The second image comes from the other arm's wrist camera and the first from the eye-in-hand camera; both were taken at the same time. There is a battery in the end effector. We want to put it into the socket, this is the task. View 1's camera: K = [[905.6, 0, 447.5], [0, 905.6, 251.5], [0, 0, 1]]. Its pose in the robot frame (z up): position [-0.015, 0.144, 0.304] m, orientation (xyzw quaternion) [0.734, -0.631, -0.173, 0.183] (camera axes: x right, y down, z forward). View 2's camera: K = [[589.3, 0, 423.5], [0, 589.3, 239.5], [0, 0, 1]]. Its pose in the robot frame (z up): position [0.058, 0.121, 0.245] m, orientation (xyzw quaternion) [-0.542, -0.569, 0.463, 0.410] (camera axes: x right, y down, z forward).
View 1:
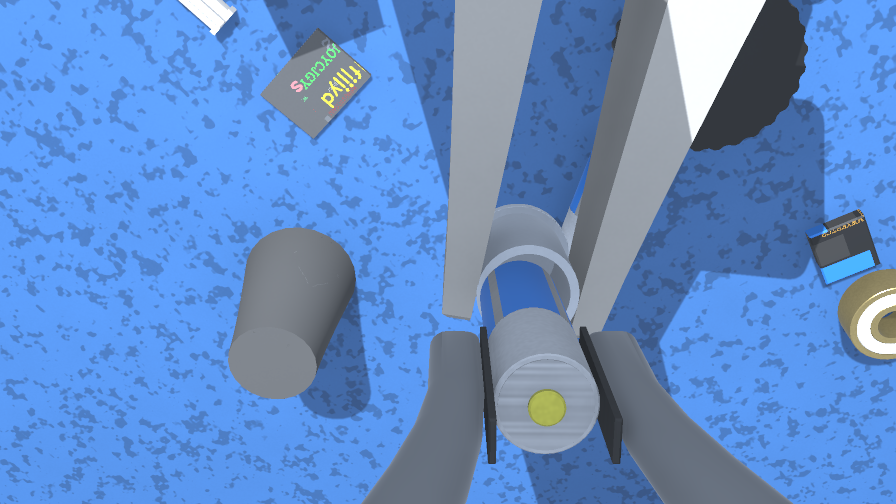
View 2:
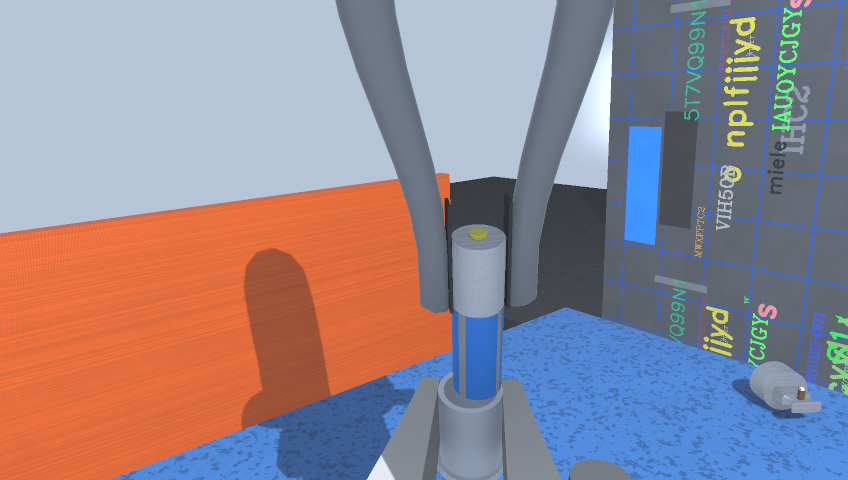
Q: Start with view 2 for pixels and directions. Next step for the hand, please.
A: Shift the battery 2 mm left. Then slide it straight in.
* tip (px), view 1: [518, 297]
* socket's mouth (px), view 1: [527, 294]
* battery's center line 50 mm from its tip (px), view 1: [546, 405]
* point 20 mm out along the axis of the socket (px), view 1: [538, 331]
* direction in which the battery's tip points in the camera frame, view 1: [0.00, -0.24, 0.97]
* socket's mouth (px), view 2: [470, 389]
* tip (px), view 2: [476, 383]
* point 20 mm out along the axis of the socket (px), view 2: [470, 335]
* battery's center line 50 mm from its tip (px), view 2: [478, 236]
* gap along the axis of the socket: 2 mm
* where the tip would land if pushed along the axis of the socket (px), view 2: [476, 389]
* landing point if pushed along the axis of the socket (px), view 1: [517, 293]
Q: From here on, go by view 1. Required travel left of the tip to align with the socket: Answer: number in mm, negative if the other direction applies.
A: -2
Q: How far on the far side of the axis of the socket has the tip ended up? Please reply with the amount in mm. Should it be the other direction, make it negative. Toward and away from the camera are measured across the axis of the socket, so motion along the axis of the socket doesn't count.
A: -1
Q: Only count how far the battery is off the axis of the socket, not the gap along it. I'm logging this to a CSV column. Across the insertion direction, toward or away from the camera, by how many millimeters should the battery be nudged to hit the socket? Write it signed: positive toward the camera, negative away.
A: -1
